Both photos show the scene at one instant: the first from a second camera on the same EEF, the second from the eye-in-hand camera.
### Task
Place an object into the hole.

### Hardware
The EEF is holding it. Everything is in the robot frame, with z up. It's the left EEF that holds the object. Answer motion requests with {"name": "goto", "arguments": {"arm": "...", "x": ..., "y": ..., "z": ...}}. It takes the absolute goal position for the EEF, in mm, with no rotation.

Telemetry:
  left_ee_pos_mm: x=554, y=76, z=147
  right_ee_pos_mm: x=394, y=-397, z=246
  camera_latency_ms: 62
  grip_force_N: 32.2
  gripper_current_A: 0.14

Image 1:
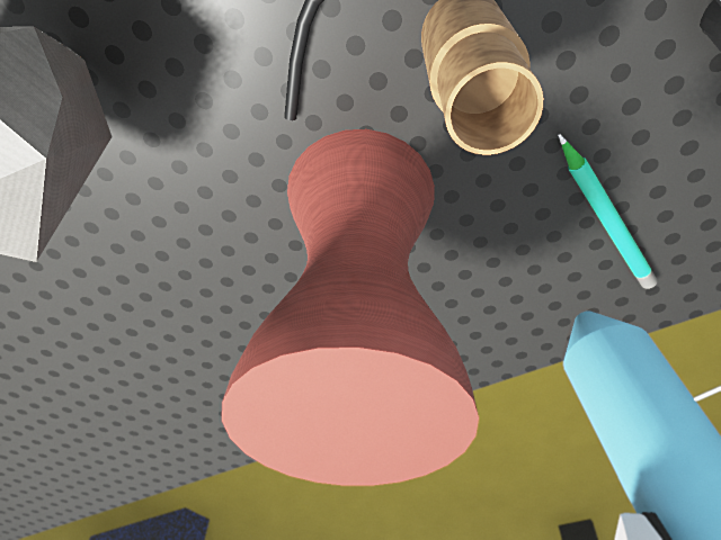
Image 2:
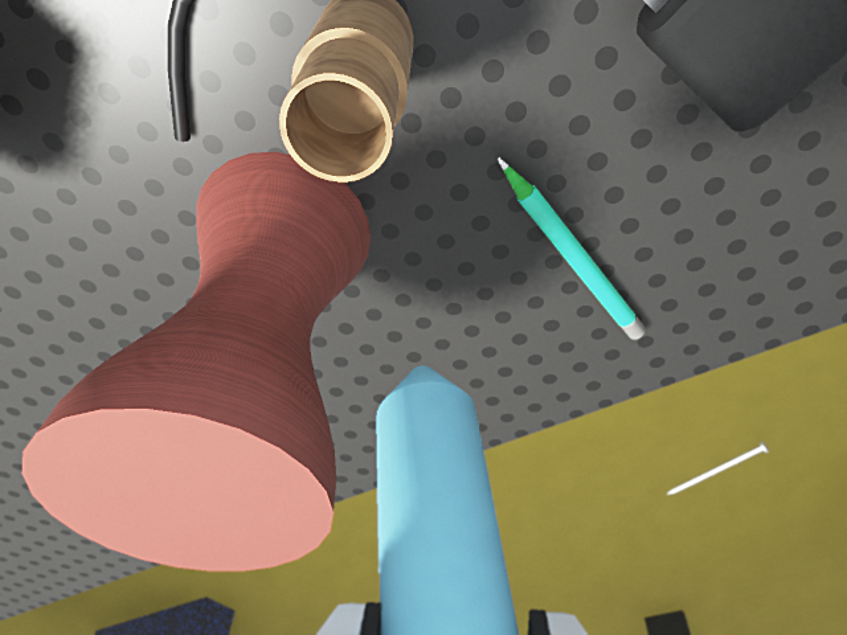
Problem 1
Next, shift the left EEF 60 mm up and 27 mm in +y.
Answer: {"name": "goto", "arguments": {"arm": "left", "x": 554, "y": 103, "z": 207}}
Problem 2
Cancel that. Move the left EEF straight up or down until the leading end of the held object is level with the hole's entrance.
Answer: {"name": "goto", "arguments": {"arm": "left", "x": 554, "y": 76, "z": 107}}
